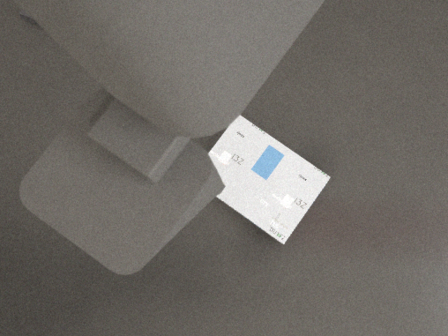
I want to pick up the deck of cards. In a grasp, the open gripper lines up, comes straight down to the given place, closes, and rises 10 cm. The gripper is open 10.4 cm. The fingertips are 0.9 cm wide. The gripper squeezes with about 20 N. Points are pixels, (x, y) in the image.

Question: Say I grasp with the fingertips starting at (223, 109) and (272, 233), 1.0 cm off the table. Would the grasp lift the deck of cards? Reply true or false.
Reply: false
